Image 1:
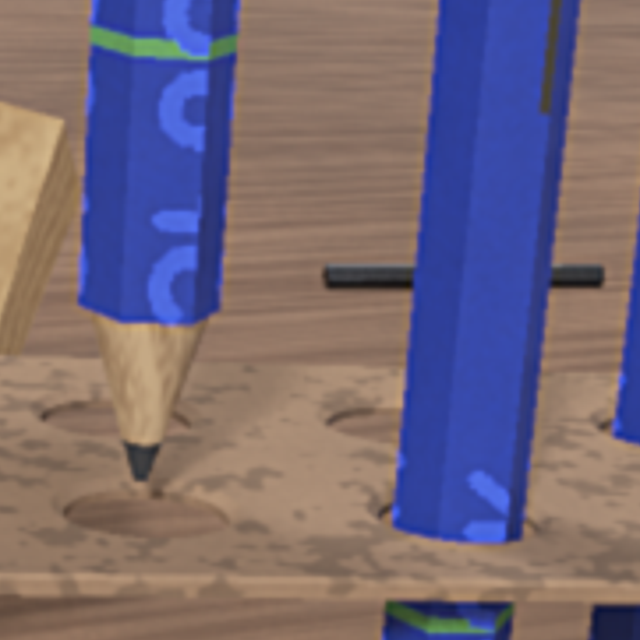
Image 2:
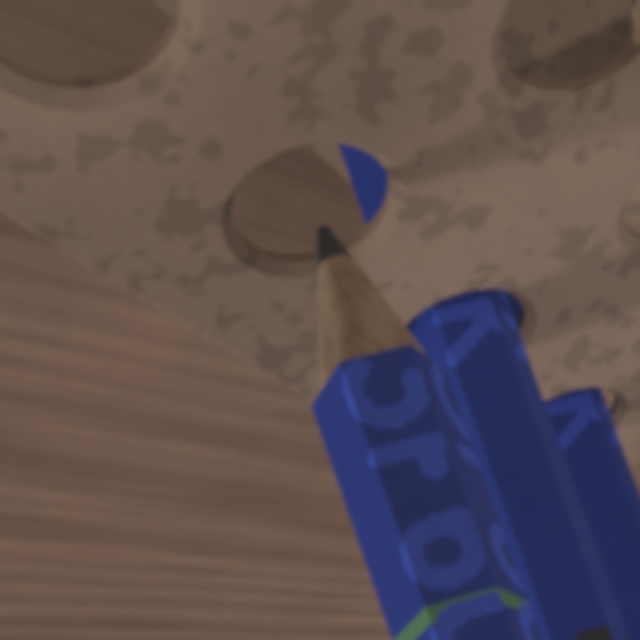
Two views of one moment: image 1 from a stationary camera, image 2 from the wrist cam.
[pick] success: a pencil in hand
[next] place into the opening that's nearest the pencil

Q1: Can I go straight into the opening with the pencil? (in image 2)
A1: Yes. It's lined up and straight, so push it straight in.
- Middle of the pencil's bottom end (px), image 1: (140, 480)
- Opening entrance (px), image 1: (147, 506)
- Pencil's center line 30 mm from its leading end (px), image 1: (161, 92)
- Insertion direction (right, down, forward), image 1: [-0.08, 0.92, 0.37]
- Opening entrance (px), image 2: (315, 214)
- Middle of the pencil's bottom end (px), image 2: (323, 230)
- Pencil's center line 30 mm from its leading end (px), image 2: (446, 581)
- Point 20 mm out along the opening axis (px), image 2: (395, 443)
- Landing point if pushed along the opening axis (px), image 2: (315, 207)
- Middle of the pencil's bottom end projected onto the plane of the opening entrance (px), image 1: (138, 504)

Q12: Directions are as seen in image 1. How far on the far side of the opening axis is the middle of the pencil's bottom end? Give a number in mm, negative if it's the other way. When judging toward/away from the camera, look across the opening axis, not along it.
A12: 0.3
